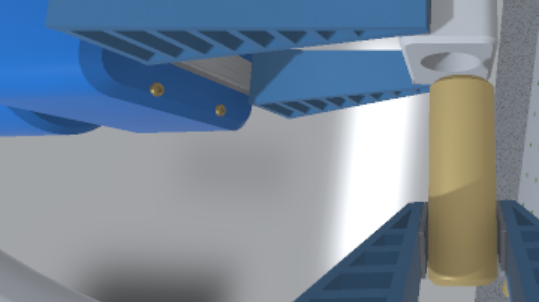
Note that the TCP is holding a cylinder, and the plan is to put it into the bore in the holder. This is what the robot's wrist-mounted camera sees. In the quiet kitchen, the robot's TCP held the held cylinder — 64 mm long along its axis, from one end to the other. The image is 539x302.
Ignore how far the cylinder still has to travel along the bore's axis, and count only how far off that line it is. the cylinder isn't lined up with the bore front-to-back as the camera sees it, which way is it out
forward, toward the camera
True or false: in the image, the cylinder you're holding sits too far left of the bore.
False
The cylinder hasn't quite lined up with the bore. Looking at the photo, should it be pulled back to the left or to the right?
It should be pulled back to the left.
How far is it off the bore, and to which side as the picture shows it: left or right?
3.8 mm to the right
